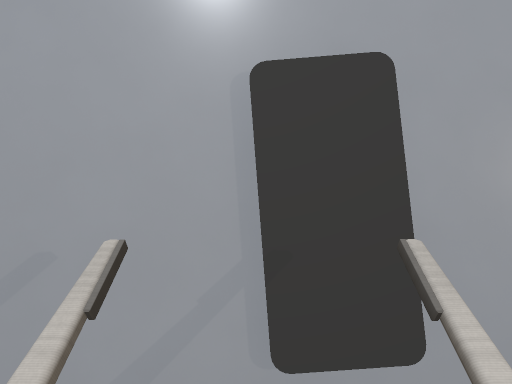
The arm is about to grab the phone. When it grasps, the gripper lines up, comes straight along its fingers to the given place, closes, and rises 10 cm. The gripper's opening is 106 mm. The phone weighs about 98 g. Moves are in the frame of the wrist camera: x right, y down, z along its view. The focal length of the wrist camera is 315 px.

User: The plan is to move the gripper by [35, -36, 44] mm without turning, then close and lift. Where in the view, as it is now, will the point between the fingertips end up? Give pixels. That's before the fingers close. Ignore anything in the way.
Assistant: [325, 162]

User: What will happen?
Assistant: It's held firmly, and lifts cleanly.
